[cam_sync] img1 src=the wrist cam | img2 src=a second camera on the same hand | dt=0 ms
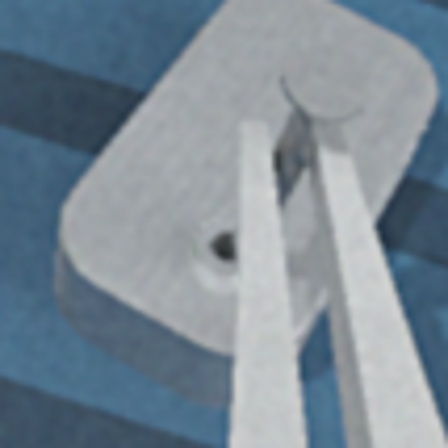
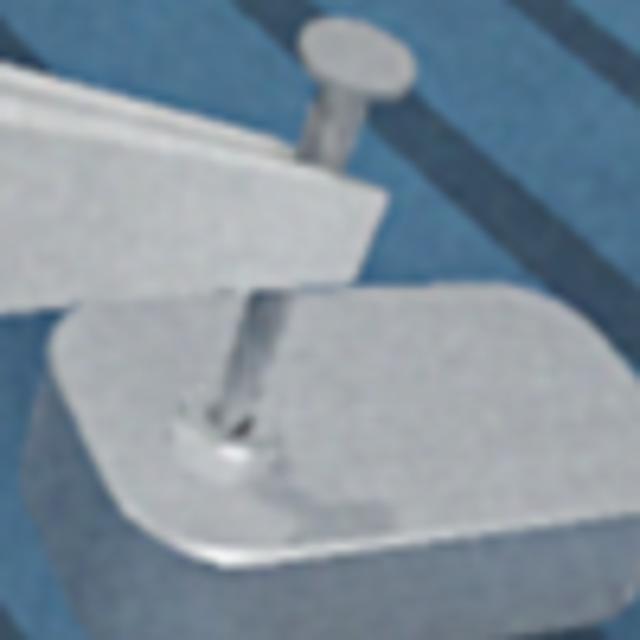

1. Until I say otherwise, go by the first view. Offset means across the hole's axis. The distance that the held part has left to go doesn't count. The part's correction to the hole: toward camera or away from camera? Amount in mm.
Away from camera, 2 mm.
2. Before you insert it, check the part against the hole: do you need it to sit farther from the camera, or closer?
Farther
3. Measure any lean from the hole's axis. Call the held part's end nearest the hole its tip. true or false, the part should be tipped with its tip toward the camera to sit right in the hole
true
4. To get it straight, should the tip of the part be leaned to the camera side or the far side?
Lean it 4° to the camera side.
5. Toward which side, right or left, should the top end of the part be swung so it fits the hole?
left
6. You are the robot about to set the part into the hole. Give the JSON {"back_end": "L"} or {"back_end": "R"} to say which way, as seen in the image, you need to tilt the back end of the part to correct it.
{"back_end": "L"}
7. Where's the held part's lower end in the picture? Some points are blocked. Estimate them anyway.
(238, 263)
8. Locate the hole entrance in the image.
(228, 246)
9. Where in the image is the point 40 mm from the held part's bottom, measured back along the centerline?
(315, 103)
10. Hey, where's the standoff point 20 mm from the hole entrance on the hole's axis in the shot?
(254, 163)
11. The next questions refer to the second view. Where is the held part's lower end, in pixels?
(226, 435)
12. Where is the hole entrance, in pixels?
(231, 418)
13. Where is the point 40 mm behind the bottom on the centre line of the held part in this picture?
(341, 99)
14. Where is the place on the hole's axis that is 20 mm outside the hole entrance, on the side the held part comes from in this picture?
(285, 251)
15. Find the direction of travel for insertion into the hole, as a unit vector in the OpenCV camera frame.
[-0.40, 0.80, 0.45]
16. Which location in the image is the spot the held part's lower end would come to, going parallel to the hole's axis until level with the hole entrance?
(225, 436)
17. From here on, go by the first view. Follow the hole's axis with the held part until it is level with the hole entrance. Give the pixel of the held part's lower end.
(238, 264)
